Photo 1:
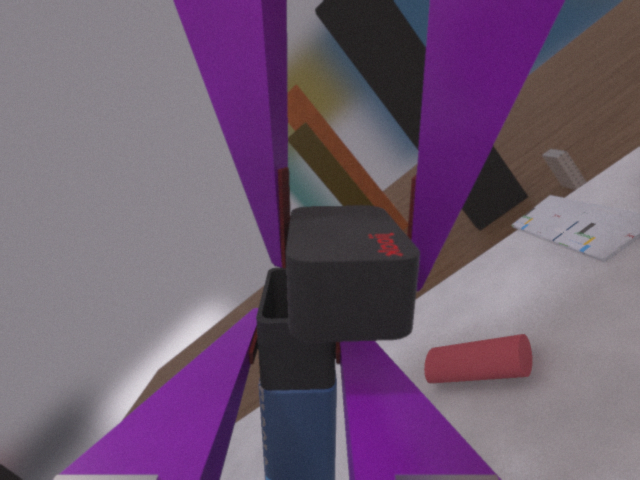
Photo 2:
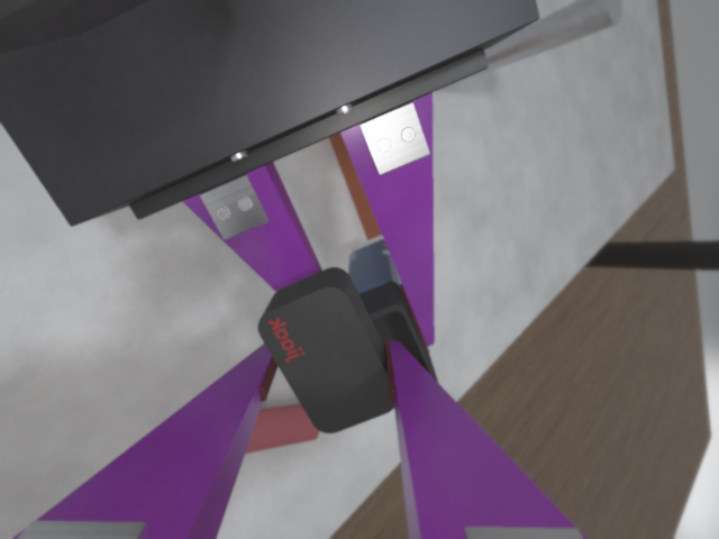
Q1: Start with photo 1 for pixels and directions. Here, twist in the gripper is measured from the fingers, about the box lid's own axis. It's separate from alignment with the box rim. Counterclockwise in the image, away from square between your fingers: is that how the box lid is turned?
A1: Yes

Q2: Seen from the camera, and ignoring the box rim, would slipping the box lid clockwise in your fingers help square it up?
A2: Yes

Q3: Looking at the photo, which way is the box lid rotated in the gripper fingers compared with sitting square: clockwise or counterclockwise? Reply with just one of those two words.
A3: counterclockwise

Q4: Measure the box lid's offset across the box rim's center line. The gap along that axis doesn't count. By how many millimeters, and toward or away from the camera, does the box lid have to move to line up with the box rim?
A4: 21.9 mm away from the camera.

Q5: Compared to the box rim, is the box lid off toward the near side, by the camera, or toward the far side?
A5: Toward the near side, 21.9 mm.

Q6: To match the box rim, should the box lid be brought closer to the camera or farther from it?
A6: Farther

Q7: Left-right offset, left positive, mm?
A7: -13.4 mm

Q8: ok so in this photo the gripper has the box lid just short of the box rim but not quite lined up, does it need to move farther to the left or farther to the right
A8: farther to the left
